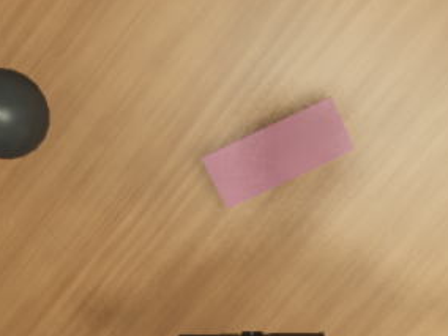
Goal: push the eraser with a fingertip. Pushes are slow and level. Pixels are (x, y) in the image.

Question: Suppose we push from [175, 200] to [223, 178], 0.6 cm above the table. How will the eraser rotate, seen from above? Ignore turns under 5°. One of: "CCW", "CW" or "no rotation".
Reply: no rotation

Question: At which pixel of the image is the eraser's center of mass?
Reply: [278, 152]
